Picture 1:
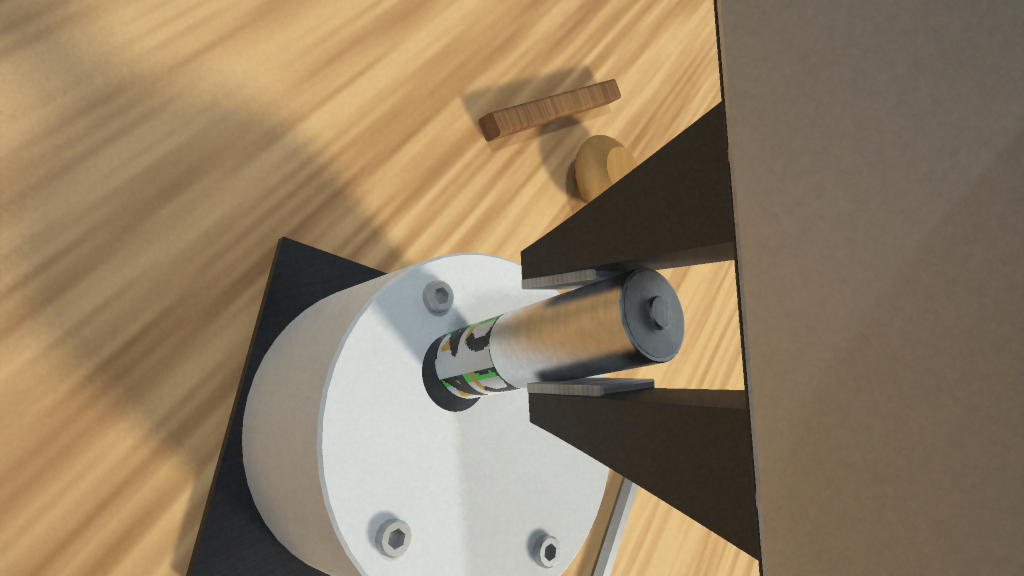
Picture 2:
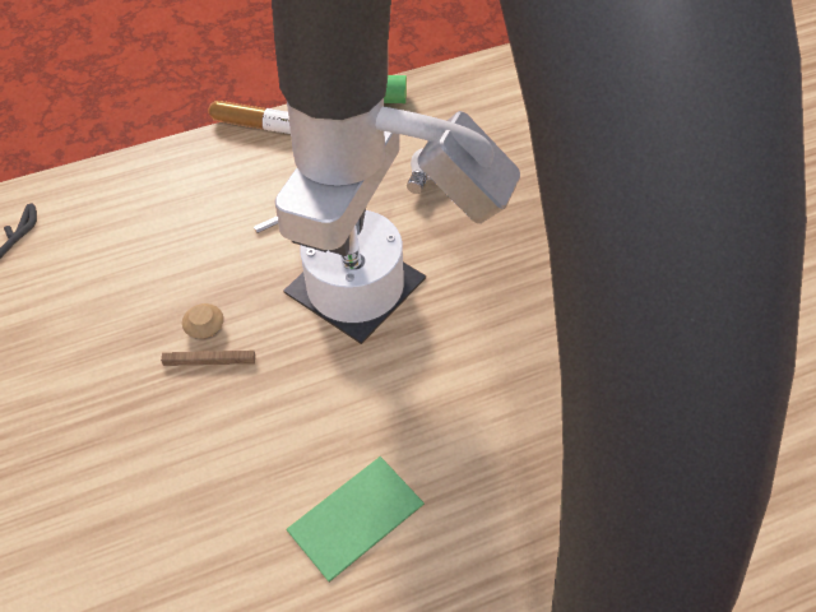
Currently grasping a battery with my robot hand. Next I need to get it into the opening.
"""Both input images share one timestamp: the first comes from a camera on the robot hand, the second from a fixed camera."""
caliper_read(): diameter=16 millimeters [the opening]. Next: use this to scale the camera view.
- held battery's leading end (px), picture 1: x=464, y=363
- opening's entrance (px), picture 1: x=455, y=371
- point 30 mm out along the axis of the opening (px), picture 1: x=555, y=362
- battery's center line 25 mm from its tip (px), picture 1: x=543, y=343
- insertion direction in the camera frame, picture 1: [-0.63, 0.16, 0.76]
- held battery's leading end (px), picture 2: x=351, y=261
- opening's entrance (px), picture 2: x=354, y=261
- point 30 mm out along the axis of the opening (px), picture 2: x=351, y=233
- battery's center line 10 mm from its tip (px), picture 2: x=350, y=253
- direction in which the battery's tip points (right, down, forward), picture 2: [0.04, 0.53, 0.85]
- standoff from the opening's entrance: 1 mm
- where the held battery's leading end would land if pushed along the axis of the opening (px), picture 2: x=351, y=262
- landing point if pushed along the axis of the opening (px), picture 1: x=462, y=364

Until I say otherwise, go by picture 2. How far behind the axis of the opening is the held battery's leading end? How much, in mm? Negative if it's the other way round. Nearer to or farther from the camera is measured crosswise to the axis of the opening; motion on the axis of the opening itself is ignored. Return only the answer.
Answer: -1

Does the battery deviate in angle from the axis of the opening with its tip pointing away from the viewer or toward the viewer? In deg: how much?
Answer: 4° away
